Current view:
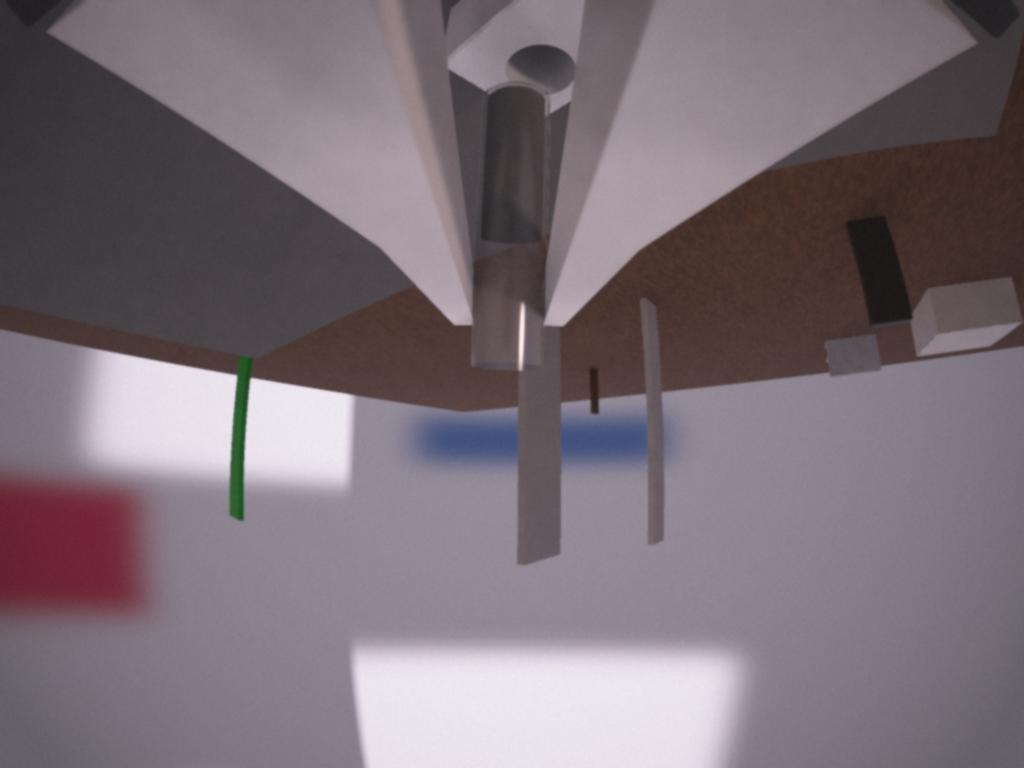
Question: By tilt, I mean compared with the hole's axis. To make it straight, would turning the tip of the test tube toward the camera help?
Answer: No
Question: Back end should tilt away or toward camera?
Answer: toward
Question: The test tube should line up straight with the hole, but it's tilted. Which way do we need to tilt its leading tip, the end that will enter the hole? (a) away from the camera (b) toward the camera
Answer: a
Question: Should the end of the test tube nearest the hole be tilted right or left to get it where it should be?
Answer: left
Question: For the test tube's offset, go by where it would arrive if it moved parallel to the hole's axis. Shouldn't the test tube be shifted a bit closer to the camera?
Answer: No
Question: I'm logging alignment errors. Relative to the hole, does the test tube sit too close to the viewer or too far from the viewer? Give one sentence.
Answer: It sits too close to the viewer.
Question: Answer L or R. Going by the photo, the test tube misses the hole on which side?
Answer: L
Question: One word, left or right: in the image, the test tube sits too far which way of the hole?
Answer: left
